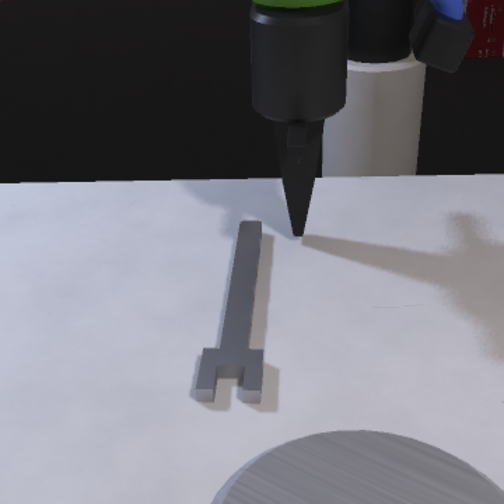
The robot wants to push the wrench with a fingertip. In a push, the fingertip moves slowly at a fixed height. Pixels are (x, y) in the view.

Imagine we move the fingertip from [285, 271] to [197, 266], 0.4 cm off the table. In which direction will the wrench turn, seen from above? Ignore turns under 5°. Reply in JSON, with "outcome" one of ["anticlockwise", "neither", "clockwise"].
{"outcome": "anticlockwise"}
